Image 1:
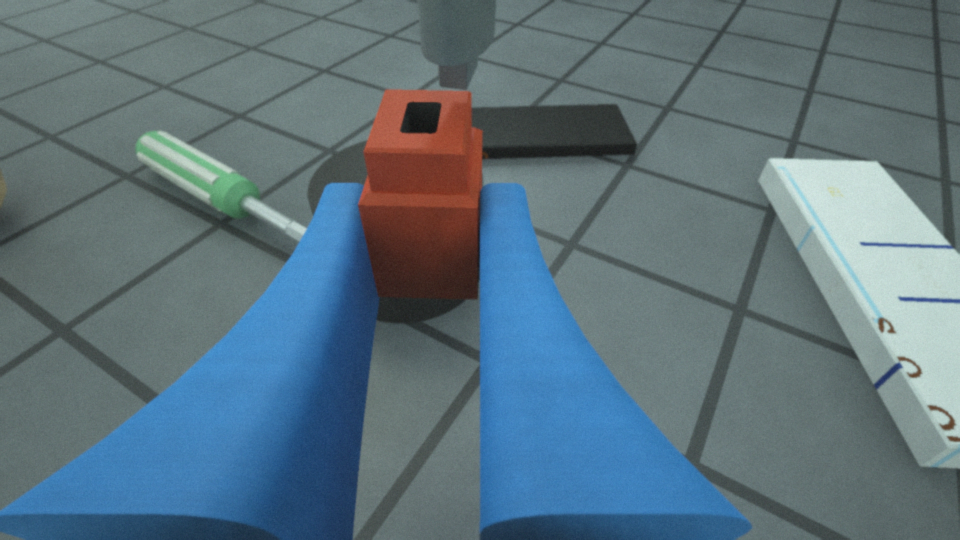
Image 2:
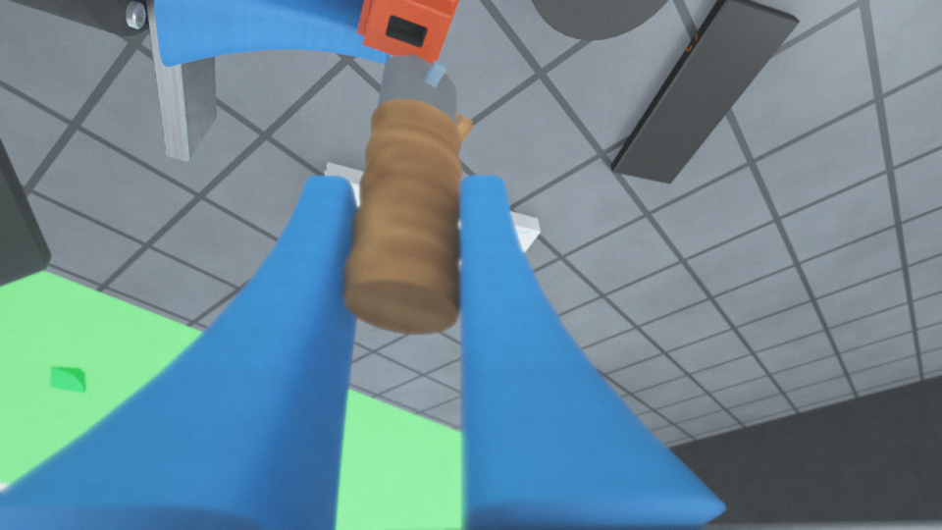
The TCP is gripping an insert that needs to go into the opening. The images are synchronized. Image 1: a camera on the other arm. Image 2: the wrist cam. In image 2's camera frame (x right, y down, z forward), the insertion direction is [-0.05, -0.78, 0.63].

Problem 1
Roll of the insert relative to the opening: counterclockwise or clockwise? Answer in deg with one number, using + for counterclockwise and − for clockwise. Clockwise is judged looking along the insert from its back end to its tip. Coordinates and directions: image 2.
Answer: -9.6
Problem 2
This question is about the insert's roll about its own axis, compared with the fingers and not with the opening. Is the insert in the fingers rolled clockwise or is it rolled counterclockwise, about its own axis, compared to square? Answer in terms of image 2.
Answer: Clockwise
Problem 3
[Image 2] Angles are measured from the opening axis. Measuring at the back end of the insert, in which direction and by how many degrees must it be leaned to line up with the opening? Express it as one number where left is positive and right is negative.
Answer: -1.9°
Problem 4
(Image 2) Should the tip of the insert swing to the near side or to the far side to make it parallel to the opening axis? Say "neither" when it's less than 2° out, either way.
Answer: neither
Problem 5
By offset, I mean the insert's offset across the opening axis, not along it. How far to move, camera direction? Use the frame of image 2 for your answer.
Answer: 5.6 mm toward the camera.
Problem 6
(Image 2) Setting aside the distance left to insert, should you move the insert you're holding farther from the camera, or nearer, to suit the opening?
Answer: Nearer
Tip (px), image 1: x=459, y=76
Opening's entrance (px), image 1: x=421, y=117
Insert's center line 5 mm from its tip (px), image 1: x=458, y=36
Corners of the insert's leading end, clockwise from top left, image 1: x=452, y=62, x=478, y=65, x=467, y=90, x=438, y=87
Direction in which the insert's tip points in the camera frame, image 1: [-0.02, 0.67, 0.74]
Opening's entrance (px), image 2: x=406, y=31
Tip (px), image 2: x=422, y=67
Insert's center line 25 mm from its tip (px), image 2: x=416, y=143
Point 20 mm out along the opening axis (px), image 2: x=402, y=86
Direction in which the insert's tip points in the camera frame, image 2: [-0.02, -0.78, 0.62]
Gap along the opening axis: 3.1 mm
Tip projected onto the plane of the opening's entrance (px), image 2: x=422, y=59
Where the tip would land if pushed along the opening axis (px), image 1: x=459, y=99
